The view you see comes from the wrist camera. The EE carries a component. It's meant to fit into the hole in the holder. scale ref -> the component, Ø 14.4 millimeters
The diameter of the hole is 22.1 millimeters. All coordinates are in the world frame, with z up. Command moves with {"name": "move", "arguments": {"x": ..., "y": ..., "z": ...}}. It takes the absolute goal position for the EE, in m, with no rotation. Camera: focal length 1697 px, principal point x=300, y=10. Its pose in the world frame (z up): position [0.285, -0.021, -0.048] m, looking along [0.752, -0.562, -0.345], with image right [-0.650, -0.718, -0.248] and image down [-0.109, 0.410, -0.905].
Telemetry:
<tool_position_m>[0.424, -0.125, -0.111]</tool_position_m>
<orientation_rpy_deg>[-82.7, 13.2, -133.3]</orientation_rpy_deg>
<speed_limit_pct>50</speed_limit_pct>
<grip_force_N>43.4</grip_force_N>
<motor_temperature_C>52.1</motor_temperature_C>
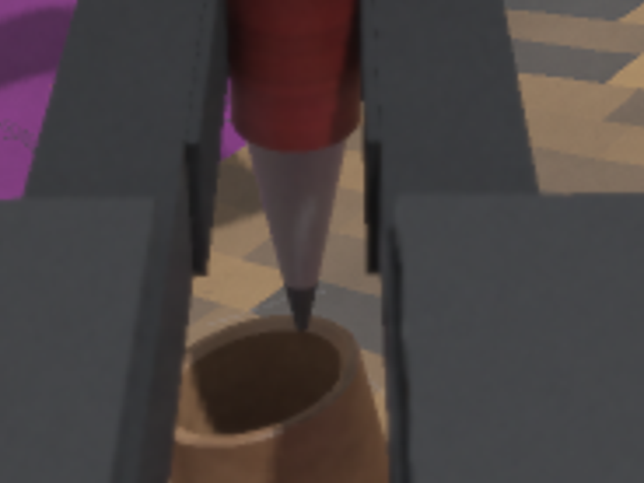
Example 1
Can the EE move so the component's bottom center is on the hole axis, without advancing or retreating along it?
{"name": "move", "arguments": {"x": 0.431, "y": -0.121, "z": -0.111}}
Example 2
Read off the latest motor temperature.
52.1 C
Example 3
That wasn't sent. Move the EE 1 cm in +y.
{"name": "move", "arguments": {"x": 0.424, "y": -0.115, "z": -0.111}}
